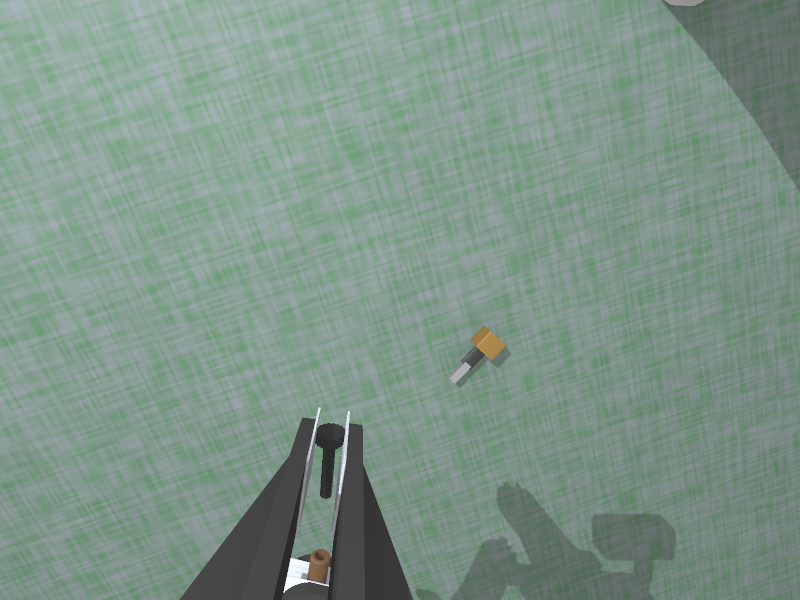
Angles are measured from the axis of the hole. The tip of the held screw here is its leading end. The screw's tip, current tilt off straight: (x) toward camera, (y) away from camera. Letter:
y
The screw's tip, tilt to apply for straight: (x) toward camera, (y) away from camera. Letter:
x
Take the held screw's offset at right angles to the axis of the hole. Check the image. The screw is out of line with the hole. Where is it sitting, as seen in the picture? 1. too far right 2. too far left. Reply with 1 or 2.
2
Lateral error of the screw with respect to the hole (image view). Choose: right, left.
Left
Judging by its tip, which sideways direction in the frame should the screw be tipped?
Left
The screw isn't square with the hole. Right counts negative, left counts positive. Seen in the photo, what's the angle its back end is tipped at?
4°
